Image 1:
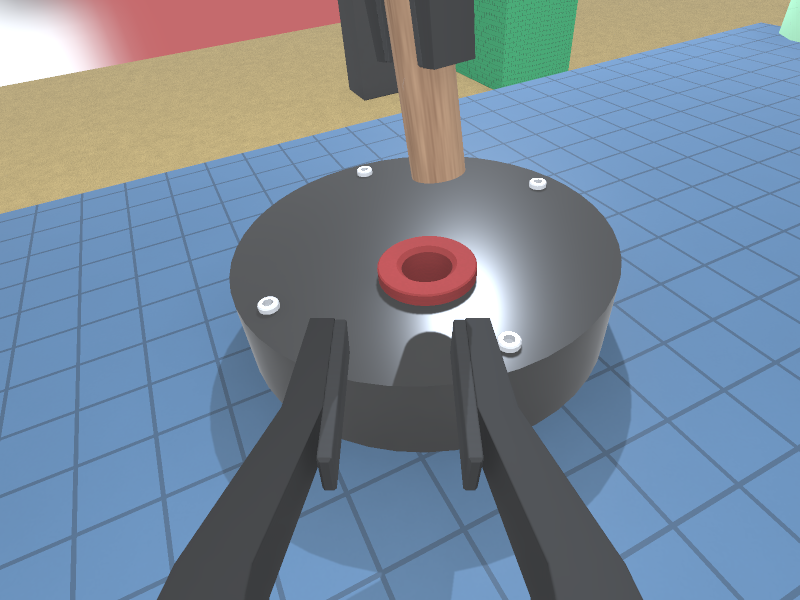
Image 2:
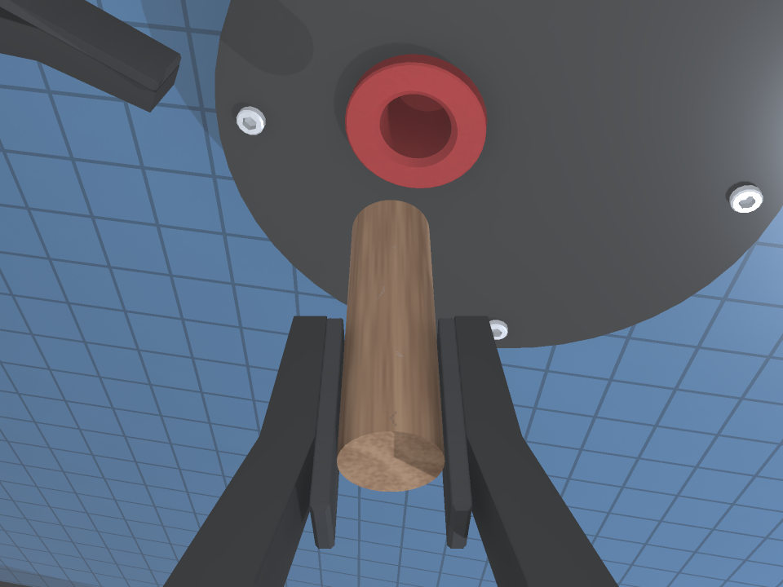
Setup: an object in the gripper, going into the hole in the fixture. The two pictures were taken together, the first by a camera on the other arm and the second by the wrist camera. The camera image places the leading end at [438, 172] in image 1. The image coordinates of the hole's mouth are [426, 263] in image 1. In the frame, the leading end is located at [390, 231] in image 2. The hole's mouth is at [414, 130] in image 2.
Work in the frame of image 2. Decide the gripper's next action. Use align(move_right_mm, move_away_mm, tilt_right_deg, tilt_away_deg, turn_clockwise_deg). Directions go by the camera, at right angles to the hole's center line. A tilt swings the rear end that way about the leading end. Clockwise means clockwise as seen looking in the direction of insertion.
align(-0.2, -4.2, -8, 3, 0)
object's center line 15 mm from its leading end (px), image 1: [430, 110]
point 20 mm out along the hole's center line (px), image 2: [399, 190]
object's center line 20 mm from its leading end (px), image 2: [390, 313]
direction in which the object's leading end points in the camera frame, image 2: [0.00, -0.68, 0.73]
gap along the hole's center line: 26.4 mm
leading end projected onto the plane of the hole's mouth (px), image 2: [411, 148]
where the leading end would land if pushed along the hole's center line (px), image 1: [440, 259]
